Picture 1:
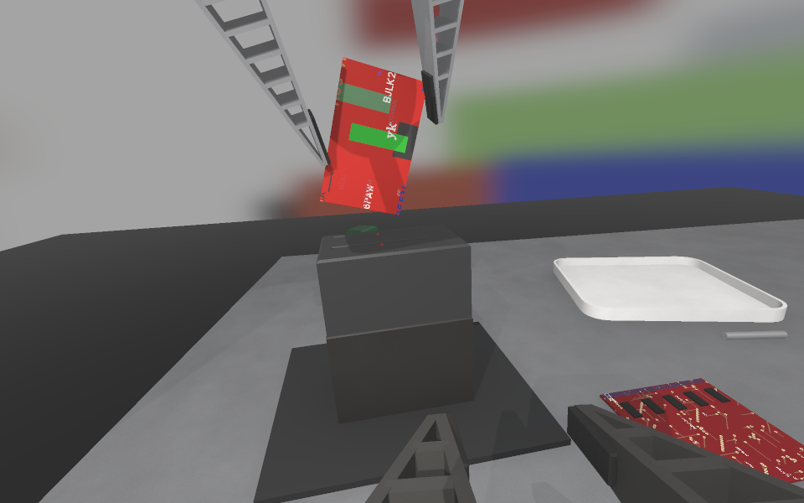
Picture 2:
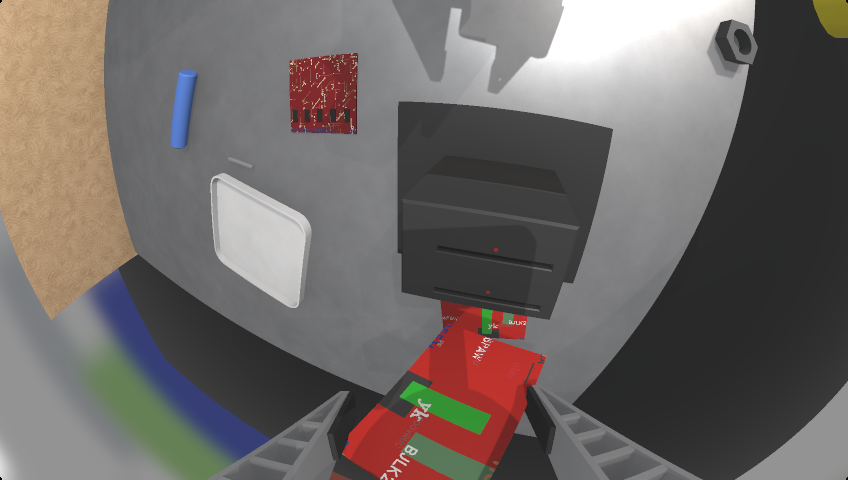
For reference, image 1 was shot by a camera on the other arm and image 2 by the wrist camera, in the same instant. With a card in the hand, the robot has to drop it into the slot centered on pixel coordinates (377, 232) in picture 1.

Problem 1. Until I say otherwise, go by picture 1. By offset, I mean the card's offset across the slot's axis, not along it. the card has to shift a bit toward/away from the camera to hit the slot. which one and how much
toward, 13 mm
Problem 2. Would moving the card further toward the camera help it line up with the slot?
Yes
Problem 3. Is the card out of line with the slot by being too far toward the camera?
No
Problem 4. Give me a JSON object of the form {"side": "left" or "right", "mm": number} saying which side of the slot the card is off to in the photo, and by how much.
{"side": "left", "mm": 9}
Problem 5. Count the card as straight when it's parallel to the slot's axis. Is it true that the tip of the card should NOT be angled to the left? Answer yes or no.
yes
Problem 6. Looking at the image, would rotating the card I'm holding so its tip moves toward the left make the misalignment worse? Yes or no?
Yes
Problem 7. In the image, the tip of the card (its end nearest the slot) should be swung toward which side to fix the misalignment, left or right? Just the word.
right
